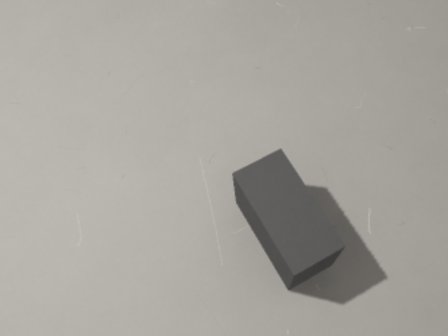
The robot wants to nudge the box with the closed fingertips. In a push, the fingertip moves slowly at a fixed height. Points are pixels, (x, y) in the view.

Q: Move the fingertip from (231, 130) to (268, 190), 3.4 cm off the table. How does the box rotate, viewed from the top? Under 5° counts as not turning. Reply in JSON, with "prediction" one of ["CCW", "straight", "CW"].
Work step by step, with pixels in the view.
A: In the view, it goes mostly down.
The center of mass is at (284, 221). Projected to the push's height, it's at (285, 217).
The push's line passes through the center of mass.
Pushing down, through the center of mass, slides it with almost no turn.
Answer: {"prediction": "straight"}
